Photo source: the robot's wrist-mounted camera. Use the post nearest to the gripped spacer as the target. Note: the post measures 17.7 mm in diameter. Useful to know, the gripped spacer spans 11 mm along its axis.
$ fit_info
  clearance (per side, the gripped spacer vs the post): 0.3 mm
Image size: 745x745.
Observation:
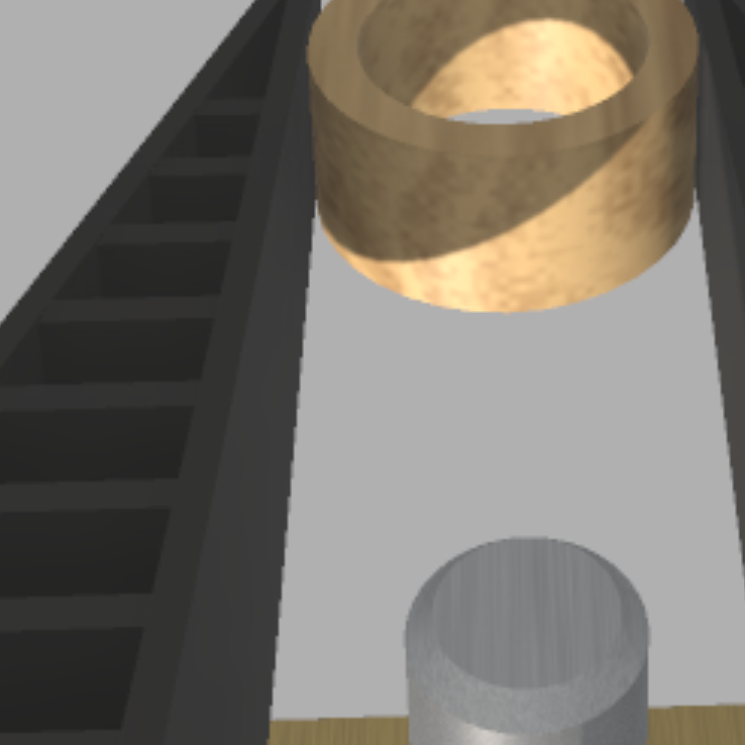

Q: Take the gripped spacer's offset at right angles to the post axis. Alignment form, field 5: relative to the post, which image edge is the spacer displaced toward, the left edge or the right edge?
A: Left edge
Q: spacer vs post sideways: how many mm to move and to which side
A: 0.9 mm, right
